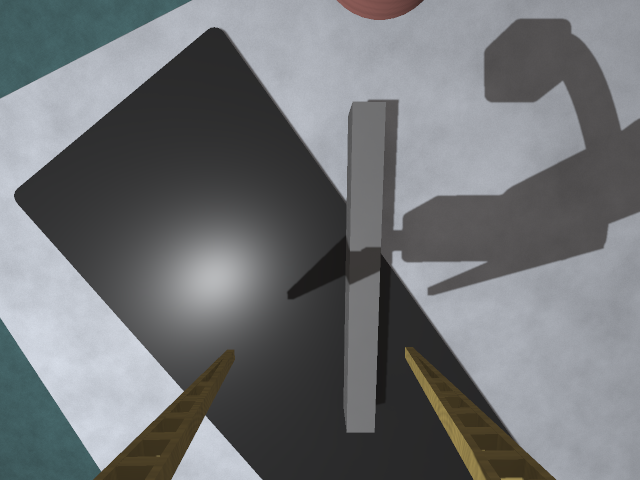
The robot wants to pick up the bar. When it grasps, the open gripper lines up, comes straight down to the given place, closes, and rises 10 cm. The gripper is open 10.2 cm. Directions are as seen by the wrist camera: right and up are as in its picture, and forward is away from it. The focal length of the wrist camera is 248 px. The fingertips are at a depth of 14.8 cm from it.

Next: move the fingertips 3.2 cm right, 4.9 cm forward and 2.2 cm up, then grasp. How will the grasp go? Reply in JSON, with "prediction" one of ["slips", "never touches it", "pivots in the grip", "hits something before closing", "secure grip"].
{"prediction": "secure grip"}

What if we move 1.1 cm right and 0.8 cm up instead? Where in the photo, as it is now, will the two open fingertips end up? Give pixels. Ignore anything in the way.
[252, 341] and [423, 338]

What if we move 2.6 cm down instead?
[234, 397] and [405, 395]

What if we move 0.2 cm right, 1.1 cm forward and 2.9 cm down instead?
[244, 391] and [402, 388]

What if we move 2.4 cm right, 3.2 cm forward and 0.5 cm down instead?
[282, 340] and [422, 338]

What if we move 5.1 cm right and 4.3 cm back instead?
[319, 402] and [559, 398]
